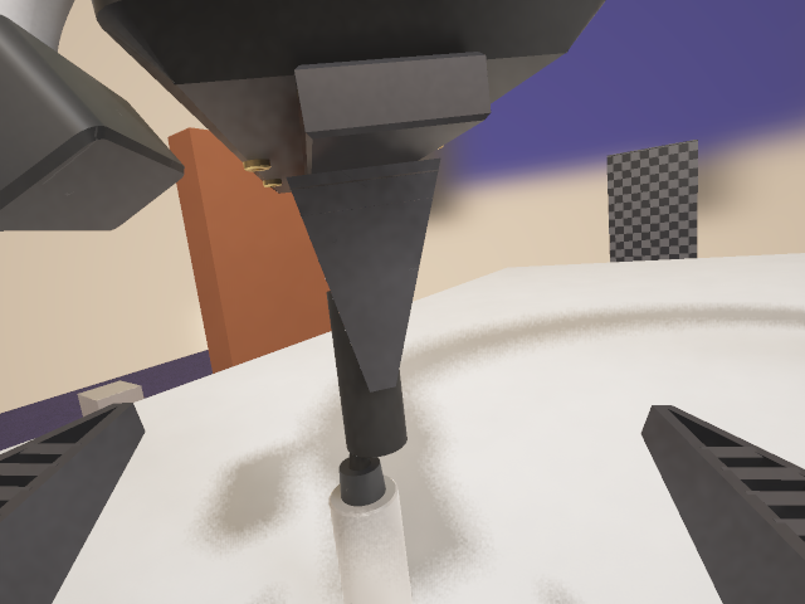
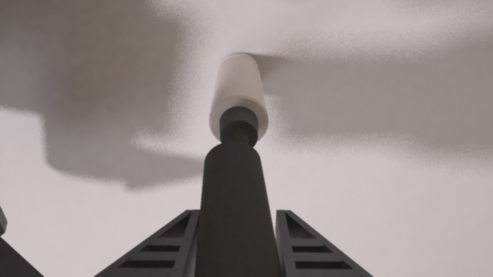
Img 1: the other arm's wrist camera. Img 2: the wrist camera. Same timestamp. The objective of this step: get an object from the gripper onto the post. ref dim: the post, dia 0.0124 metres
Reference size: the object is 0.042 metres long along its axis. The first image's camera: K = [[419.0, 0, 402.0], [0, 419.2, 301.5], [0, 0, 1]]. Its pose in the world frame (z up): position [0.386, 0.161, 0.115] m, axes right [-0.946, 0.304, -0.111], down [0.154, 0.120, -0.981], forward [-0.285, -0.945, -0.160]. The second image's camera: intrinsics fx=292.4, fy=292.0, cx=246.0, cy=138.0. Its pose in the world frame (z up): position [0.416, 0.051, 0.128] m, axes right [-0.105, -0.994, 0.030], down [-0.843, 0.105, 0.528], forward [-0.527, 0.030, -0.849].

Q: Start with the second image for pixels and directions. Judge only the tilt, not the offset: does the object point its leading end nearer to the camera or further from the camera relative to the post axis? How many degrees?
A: nearer, 1 deg

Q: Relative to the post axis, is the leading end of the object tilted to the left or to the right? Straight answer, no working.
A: left

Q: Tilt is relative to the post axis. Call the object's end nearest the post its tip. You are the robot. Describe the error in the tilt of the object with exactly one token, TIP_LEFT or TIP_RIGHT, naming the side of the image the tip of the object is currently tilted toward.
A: TIP_LEFT

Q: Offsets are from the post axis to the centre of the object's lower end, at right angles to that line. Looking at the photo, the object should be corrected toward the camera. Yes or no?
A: Yes

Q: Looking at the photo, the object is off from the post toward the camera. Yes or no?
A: No
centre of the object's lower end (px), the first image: (377, 443)
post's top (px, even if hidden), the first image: (357, 445)
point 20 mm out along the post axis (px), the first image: (347, 374)
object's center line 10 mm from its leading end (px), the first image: (372, 407)
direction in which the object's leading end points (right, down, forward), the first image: [0.11, 0.99, 0.12]
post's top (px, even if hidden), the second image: (239, 147)
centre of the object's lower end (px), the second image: (232, 164)
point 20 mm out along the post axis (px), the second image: (239, 198)
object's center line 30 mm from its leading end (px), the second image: (237, 256)
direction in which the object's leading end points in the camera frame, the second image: [-0.07, -0.54, 0.84]
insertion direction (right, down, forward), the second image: [-0.03, -0.53, 0.85]
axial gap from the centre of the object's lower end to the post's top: 0.5 mm
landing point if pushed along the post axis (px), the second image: (232, 163)
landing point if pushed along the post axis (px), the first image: (377, 444)

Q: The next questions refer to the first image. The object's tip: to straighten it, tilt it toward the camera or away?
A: Away, by 2°.

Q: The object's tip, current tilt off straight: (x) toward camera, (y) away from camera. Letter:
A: x
